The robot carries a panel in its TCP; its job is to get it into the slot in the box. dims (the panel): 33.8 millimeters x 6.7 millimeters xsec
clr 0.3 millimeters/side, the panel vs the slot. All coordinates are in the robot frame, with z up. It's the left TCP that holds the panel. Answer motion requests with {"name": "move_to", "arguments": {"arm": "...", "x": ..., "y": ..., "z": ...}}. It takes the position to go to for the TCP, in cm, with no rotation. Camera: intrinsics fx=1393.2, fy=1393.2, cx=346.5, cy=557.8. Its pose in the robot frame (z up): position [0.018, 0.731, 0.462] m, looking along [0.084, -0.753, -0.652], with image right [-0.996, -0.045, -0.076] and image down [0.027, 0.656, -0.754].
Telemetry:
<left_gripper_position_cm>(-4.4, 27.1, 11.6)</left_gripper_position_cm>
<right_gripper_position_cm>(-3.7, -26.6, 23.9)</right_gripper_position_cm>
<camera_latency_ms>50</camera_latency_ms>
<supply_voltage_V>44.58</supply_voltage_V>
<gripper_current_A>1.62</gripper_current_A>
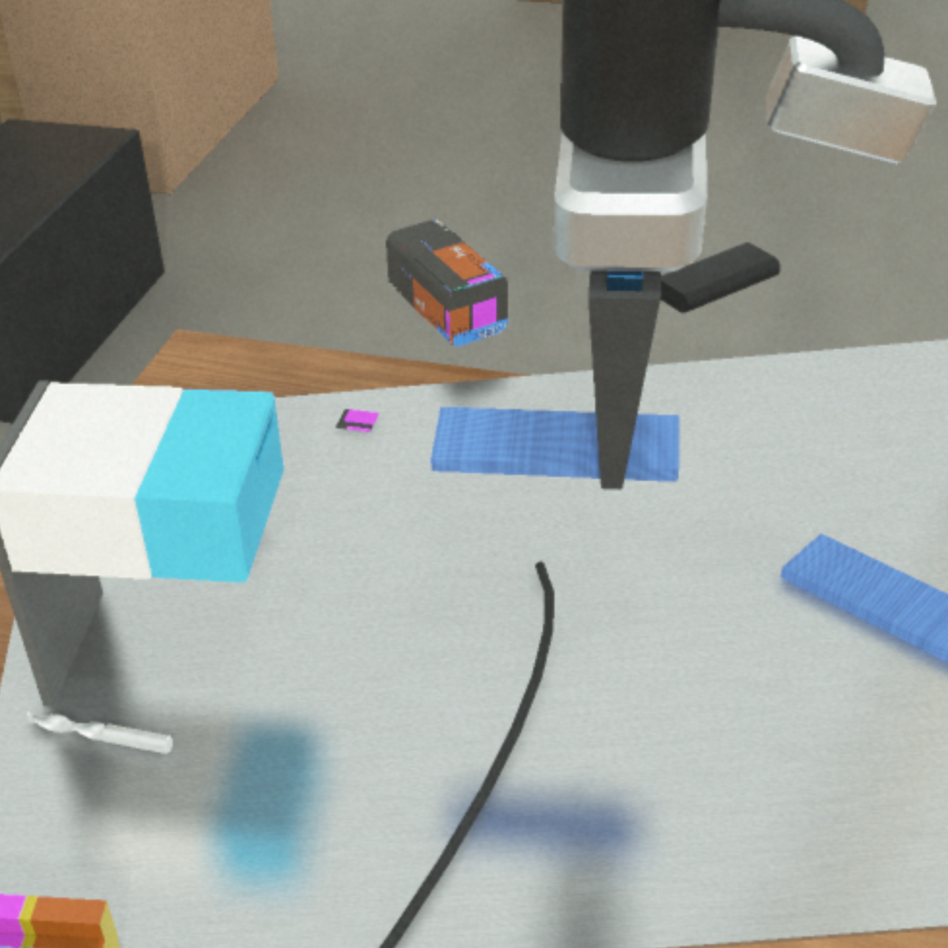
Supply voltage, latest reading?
44.58 V

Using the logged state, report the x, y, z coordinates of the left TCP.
(-4.4, 27.1, 11.6)
